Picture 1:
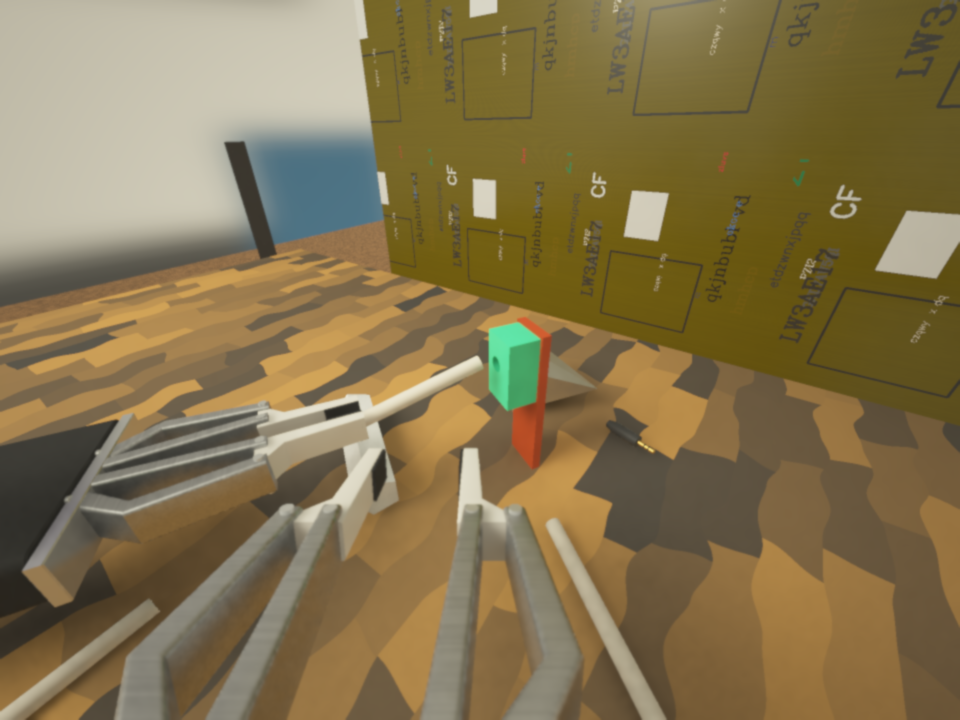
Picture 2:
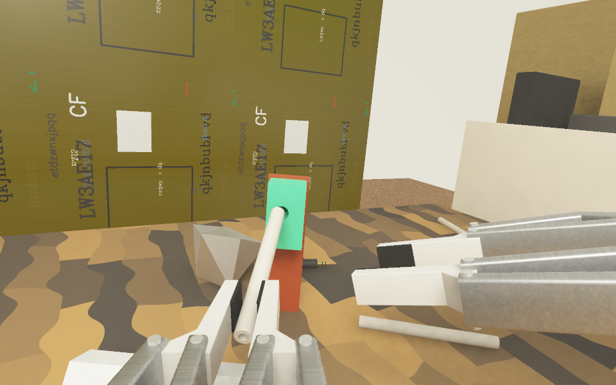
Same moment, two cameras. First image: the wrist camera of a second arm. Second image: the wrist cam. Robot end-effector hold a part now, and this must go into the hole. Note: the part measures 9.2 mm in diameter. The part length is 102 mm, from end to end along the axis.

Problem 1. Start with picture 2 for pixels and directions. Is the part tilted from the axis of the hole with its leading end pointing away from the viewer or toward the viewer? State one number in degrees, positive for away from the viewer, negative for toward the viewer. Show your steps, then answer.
If it were straight, the part would be seen about 17° from end-on
It's seen about 34° from end-on
Its rear end leans 34 - 17 = 17° away from the viewer, so its leading end points toward the viewer
Answer: -17

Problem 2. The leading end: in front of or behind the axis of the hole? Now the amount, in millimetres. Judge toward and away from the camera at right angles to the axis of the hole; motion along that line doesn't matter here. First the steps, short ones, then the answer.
Picture 2: leading end at (277, 212), hole at (281, 213)
Picture 1: leading end at (480, 362), hole at (496, 364)
Let g be the gap along the axis, d the offset away from picture 2's camera, and s the offset to the right in picture 2
s ≈ -2.3 mm
In picture 2 it looks 0.1 mm out along the axis: 0.29 g + 0.96 d + 0.01 s = 0.1
In picture 1 it looks 9.5 mm out along the axis: 0.92 g + 0.28 d - 0.28 s = 9.5
Solving: g = 10.6 mm, d = -3.1 mm
Answer: 3.1 mm in front
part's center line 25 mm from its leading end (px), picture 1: (444, 379)
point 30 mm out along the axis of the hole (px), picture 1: (452, 375)
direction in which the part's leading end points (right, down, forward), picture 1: [0.89, -0.44, 0.15]
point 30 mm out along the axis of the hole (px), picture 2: (277, 226)
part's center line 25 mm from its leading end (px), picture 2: (271, 234)
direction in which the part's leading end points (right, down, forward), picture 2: [0.08, -0.49, 0.87]
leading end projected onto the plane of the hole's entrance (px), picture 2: (279, 208)
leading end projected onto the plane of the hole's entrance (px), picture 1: (495, 358)

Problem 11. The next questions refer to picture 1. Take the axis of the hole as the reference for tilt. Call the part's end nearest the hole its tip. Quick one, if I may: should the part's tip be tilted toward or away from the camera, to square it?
Away

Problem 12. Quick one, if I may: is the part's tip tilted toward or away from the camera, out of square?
Toward

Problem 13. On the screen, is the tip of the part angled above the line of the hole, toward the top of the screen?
Yes

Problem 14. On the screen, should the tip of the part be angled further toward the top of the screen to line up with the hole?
No
